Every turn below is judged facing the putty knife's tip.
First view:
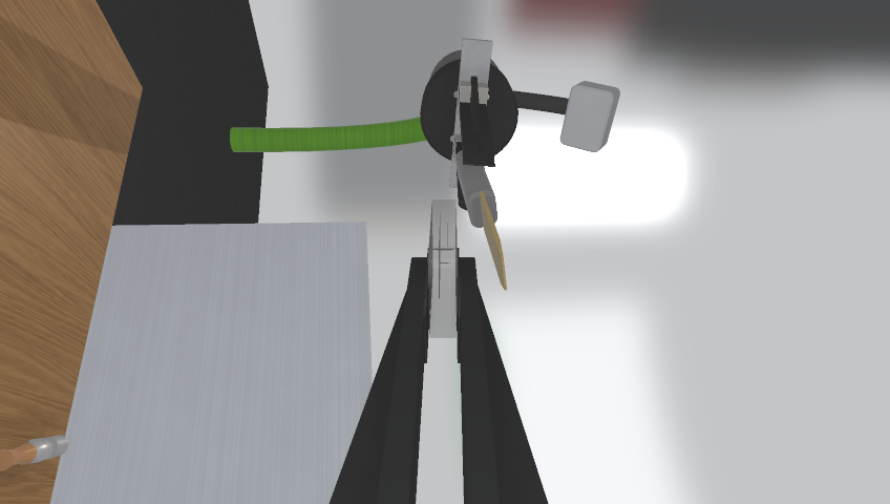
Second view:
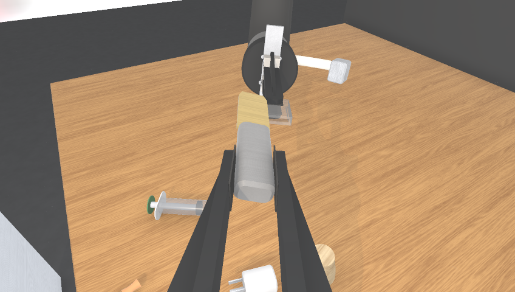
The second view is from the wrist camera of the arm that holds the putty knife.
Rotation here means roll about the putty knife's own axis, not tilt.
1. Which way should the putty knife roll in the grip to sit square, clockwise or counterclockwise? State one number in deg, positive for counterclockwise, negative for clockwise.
-13.8
